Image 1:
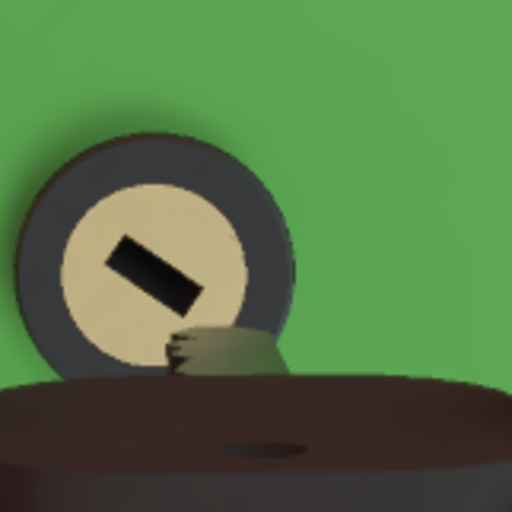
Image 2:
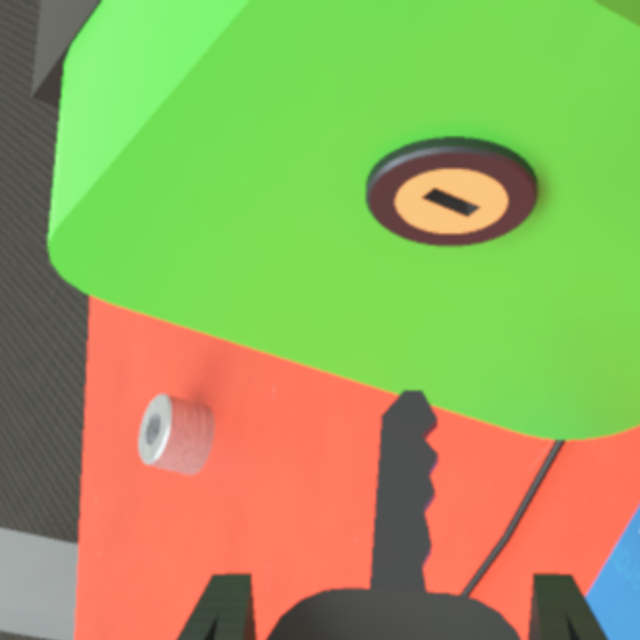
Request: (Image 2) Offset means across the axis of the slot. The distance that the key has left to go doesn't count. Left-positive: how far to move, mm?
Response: -4.0 mm

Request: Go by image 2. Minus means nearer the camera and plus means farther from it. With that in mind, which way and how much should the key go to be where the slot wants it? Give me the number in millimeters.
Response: +0.7 mm

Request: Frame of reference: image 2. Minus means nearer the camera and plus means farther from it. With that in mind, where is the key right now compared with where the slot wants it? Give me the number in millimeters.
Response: -0.7 mm

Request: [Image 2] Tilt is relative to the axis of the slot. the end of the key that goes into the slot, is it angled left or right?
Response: right

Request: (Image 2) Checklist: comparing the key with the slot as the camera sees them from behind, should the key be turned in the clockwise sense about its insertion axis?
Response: Yes

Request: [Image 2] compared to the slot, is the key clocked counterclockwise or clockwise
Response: counterclockwise
